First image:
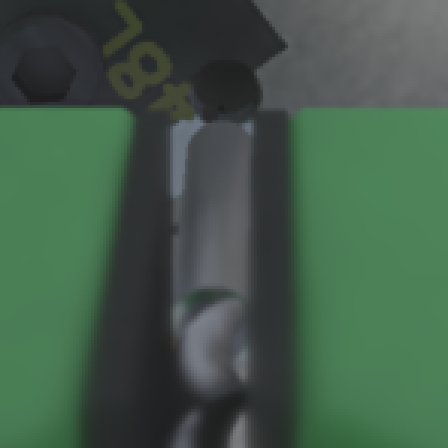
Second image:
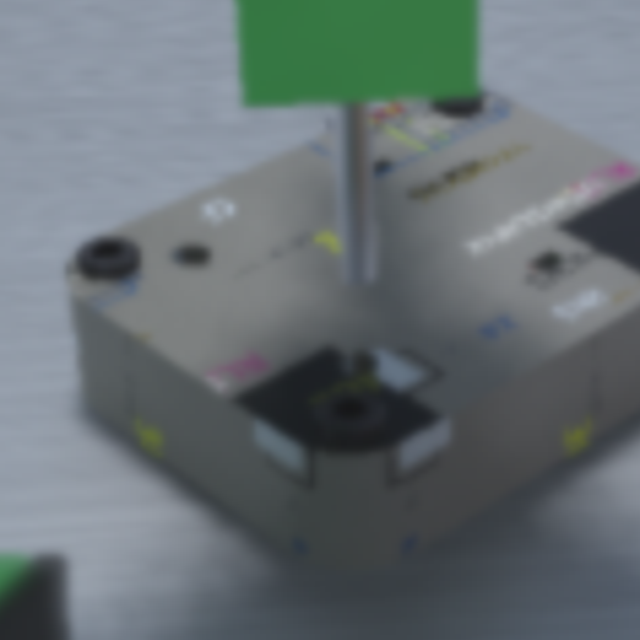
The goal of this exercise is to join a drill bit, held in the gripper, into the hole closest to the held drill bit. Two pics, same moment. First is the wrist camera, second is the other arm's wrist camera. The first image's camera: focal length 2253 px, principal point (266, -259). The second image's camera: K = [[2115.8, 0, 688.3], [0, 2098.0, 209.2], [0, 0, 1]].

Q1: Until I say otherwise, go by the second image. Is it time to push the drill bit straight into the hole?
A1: Yes. It's lined up and straight, so guide it straight in.
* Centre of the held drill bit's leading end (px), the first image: (221, 153)
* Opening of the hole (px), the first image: (225, 94)
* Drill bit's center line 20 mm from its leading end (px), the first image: (214, 303)
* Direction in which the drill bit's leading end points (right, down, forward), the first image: [0.00, -0.13, 0.99]
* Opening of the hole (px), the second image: (360, 363)
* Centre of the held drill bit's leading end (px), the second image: (358, 277)
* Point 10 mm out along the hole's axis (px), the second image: (357, 278)
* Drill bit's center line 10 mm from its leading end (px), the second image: (355, 188)
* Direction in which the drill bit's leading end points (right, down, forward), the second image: [-0.05, 0.84, 0.53]
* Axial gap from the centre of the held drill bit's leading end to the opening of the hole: 10 mm
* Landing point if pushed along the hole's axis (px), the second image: (361, 363)
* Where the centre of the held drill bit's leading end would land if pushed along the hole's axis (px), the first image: (225, 96)
